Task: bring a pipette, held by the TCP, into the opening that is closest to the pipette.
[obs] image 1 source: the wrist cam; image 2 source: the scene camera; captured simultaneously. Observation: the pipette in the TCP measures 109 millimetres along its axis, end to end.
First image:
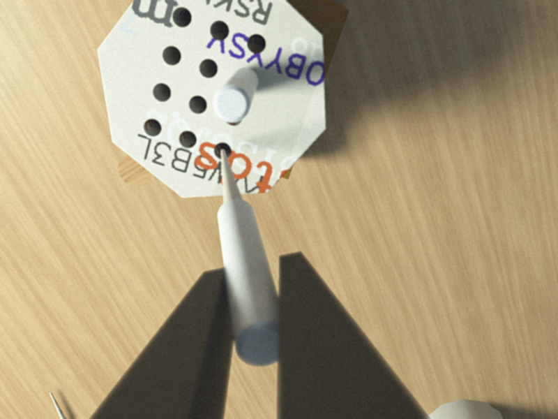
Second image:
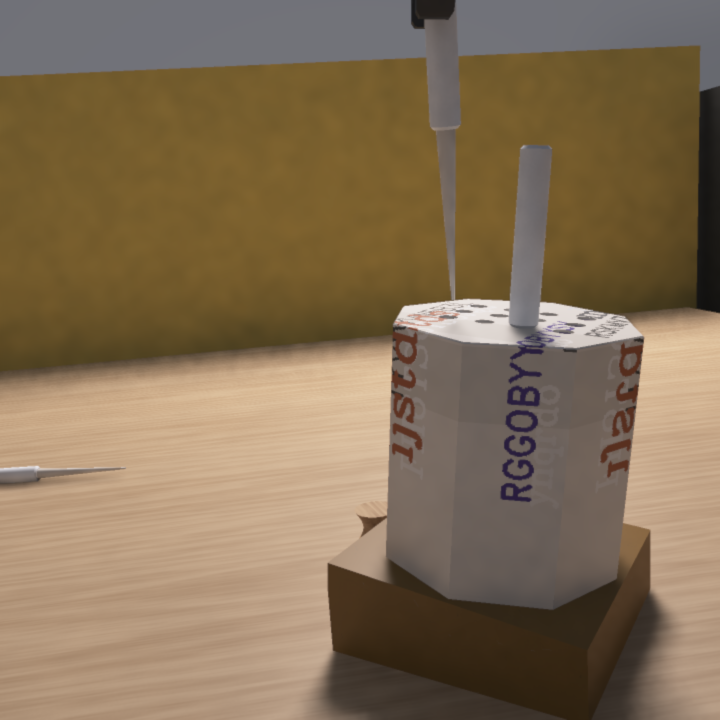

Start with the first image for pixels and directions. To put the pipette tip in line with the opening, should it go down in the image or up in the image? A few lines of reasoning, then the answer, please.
Tip at (222, 150), opening at (222, 151)
Gap along the axis ≈ 6.1 mm
Pushed straight in, it lands at (224, 147)
Its miss has a component of 4.1 px up in the image
Scale that way ≈ 2.74 px/mm
Offset = 4.1 / 2.74 = 1.5 mm
So: Down

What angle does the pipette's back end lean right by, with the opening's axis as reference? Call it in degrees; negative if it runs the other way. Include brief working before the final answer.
Tip at (222, 150)
50 mm back along its center line: (234, 207)
If it were straight, that would be at (203, 194)
The difference has a component of 29.9 px right
At about 3.81 px/mm, that's 29.9 / 3.81 = 7.8 mm
Its back end leans asin(7.8 / 50) = 9° that way, so its tip points left
So: 9

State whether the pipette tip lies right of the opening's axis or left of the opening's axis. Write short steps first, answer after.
Tip at (222, 150), opening at (222, 151)
Gap along the axis ≈ 6.1 mm
Pushed straight in, it lands at (224, 147)
Its miss has a component of 1.9 px right
Scale that way ≈ 2.79 px/mm
Offset = 1.9 / 2.79 = 0.7 mm
So: Right

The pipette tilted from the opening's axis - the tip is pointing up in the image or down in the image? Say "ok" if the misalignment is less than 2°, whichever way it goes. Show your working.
Tip at (222, 150)
50 mm back along its center line: (234, 207)
If it were straight, that would be at (203, 194)
The difference has a component of 14.0 px down in the image
At about 3.62 px/mm, that's 14.0 / 3.62 = 3.9 mm
Its back end leans asin(3.9 / 50) = 4° that way, so its tip points up in the image
So: Up
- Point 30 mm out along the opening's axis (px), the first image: (213, 173)
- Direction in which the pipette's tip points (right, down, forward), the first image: [-0.16, -0.40, 0.90]
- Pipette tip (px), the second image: (453, 299)
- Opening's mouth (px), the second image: (448, 317)
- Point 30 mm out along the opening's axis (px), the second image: (452, 225)
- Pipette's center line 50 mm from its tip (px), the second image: (446, 143)
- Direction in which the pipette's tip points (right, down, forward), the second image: [0.09, 0.92, 0.37]
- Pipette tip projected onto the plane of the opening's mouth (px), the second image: (452, 317)

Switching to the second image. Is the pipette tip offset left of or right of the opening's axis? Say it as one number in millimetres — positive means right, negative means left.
1.4
